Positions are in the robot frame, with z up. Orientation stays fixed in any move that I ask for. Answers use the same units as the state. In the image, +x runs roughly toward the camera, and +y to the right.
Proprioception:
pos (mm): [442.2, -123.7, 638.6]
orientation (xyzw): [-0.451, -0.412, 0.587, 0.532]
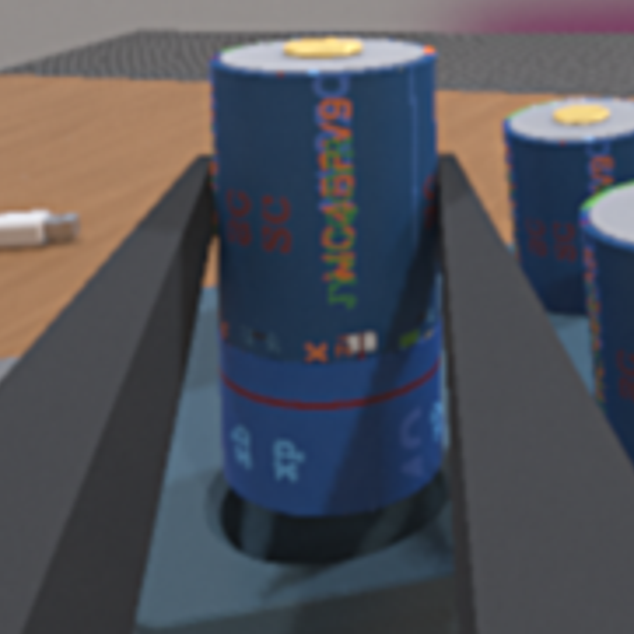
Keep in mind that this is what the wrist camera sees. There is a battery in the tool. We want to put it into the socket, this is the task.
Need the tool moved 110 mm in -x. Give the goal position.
[332.2, -123.7, 638.6]
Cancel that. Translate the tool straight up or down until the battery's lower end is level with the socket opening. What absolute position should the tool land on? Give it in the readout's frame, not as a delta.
[442.2, -123.7, 633.0]
